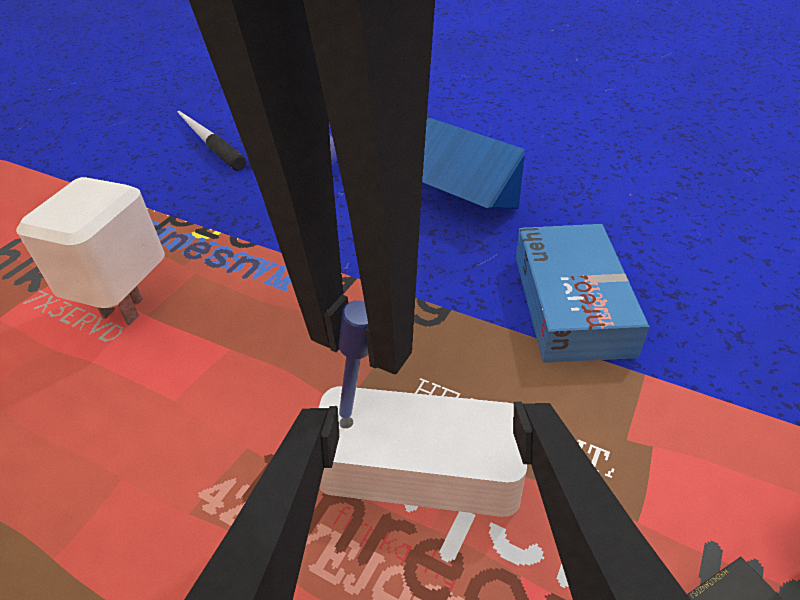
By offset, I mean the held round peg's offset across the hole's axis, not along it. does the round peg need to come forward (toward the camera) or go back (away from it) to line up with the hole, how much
forward, 1.2 mm
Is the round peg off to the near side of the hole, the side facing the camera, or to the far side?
far
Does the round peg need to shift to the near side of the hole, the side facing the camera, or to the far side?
near
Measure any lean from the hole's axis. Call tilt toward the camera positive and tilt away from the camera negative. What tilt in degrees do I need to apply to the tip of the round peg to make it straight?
+7°
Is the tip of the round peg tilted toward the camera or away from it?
away
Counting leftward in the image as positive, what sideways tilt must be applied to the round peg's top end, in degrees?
10°
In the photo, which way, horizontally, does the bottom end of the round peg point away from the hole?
Left
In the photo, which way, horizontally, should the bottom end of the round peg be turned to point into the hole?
Right
